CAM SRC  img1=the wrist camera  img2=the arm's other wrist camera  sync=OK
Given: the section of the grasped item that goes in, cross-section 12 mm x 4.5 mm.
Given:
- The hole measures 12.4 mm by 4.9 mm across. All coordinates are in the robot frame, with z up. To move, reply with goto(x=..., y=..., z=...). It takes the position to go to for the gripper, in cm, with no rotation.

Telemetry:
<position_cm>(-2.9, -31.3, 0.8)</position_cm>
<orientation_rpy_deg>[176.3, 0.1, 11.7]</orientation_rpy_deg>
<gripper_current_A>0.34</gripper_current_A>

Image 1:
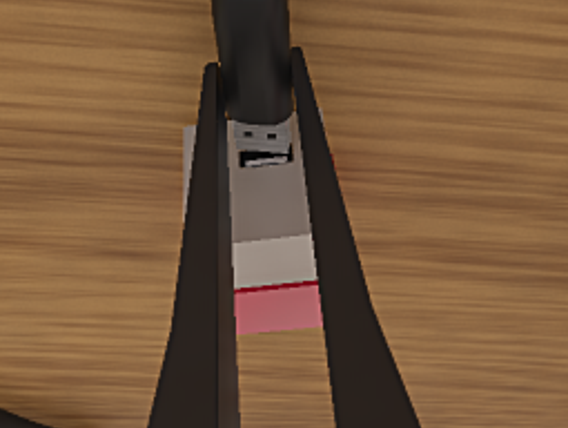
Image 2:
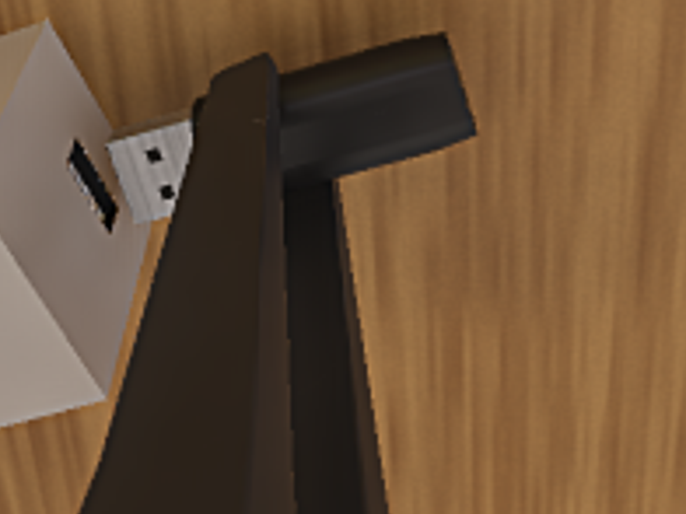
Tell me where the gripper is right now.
(-2.9, -31.3, 0.8)
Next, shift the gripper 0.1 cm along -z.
goto(x=-2.9, y=-31.3, z=0.7)
